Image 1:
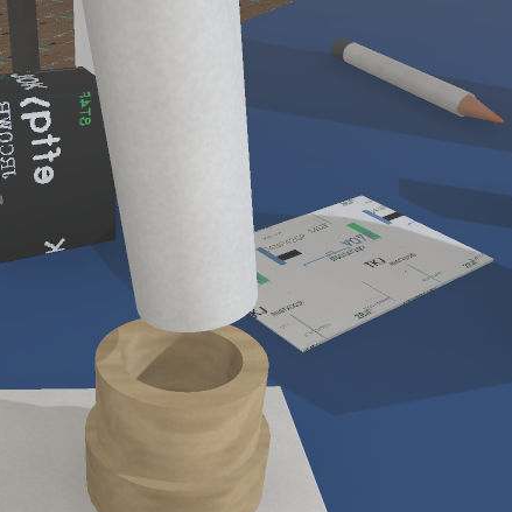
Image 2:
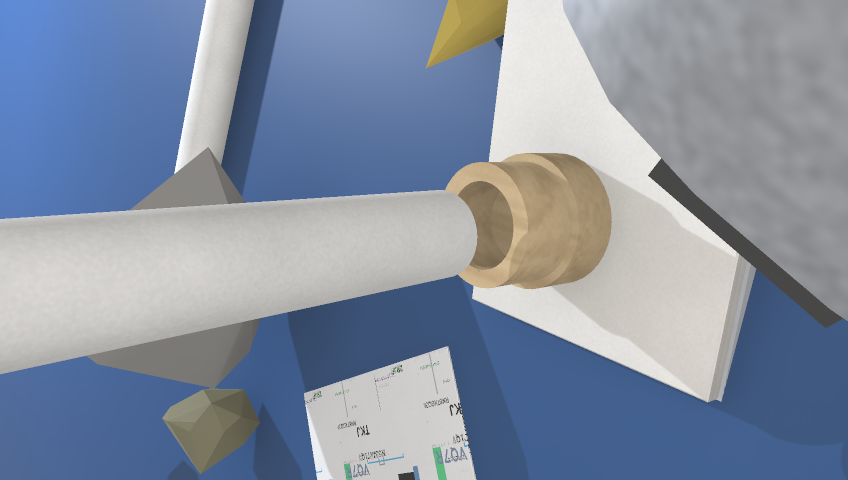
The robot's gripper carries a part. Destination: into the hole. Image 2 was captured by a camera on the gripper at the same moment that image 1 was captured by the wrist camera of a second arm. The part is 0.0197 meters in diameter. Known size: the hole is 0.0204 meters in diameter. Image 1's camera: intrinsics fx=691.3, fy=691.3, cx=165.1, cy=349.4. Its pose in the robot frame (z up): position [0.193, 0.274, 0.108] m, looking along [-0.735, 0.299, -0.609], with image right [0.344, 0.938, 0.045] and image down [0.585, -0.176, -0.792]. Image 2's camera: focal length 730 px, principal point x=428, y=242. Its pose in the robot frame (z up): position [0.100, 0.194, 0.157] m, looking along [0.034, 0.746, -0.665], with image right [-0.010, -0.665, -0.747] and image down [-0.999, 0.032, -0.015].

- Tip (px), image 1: x=196, y=299
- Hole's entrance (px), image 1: x=182, y=356
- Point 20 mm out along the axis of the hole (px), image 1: x=188, y=245
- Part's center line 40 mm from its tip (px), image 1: x=164, y=33
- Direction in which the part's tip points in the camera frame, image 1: [0.13, 0.82, 0.56]
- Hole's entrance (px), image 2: x=480, y=225
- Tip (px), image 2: x=441, y=234
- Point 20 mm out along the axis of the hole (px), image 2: x=413, y=231
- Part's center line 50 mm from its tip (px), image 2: x=258, y=259
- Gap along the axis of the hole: 9.9 mm
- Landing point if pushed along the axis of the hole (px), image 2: x=473, y=230
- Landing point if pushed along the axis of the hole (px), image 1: x=193, y=351
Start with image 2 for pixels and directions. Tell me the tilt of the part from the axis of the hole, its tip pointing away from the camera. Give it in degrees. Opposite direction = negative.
10
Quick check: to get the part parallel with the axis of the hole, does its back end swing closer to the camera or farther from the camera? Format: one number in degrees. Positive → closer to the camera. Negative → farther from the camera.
-10
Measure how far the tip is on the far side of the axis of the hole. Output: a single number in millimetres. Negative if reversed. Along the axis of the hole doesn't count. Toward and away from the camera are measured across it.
2.5
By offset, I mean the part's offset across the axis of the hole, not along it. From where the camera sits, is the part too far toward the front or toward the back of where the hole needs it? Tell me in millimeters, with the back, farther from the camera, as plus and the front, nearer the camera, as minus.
+2.5 mm
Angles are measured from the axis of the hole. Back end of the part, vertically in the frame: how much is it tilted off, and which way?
2°, down
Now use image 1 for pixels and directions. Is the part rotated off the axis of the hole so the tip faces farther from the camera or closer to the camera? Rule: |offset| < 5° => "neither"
neither
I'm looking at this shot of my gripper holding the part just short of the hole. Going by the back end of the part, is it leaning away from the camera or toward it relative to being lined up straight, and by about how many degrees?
Toward the camera, 3°
